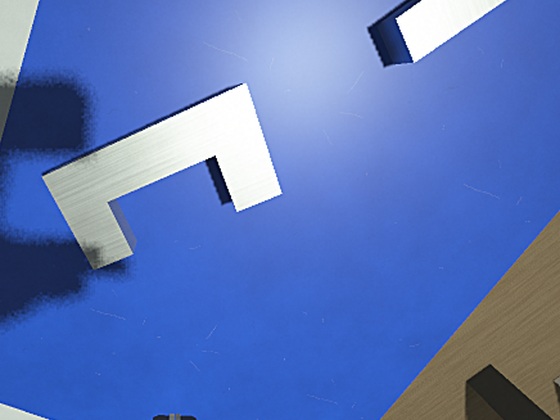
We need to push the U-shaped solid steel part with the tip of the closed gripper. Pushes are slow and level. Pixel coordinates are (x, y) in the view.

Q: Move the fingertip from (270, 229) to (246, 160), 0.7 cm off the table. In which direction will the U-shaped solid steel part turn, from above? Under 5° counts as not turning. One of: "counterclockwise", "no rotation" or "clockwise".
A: counterclockwise
